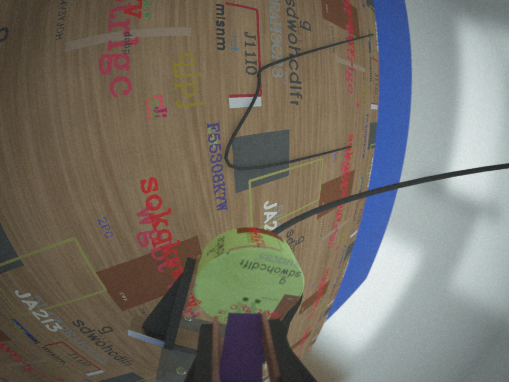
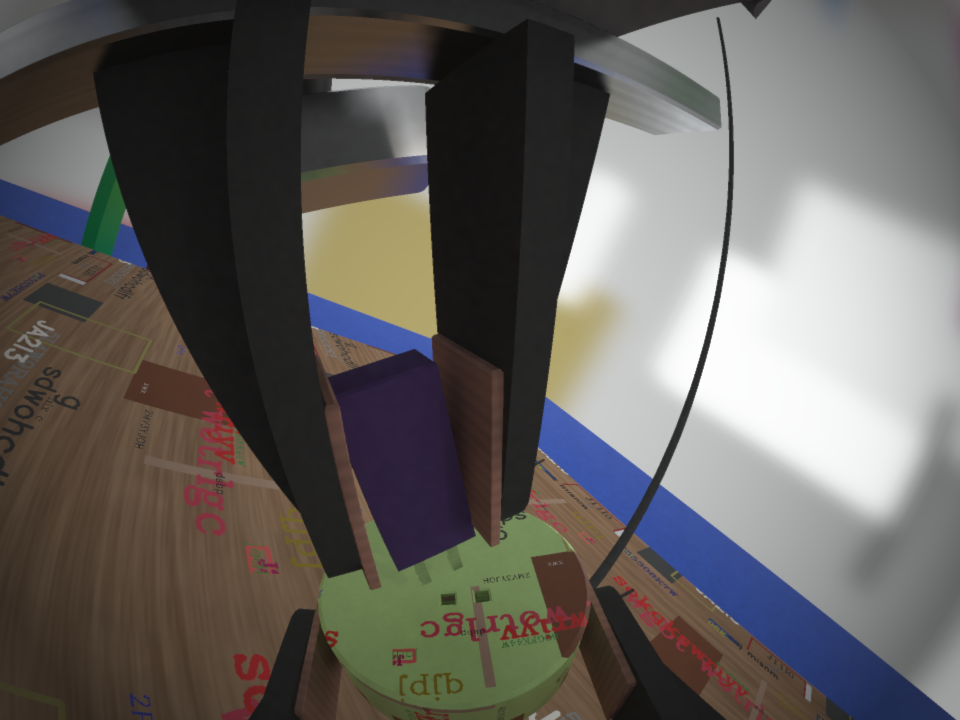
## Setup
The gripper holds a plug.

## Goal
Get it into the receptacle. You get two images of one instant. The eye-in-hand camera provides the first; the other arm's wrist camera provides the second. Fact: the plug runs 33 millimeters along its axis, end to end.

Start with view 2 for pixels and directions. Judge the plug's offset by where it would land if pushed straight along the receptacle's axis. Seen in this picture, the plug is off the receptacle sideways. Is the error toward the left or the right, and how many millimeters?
Toward the left, 3 mm

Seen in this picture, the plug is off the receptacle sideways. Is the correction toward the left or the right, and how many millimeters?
Toward the right, 3 mm

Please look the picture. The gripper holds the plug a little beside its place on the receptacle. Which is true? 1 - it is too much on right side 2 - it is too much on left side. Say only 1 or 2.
2

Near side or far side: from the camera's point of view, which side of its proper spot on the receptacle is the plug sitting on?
Far side

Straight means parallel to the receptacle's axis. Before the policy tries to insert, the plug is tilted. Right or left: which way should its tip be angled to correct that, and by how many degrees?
Left, 8 degrees

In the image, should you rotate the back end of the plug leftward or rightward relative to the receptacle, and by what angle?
Rightward, 8°

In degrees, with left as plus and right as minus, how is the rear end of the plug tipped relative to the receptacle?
+8°

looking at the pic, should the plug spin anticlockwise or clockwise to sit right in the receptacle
clockwise

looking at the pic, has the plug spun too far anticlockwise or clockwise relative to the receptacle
anticlockwise

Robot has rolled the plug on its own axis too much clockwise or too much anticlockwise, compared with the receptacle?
anticlockwise
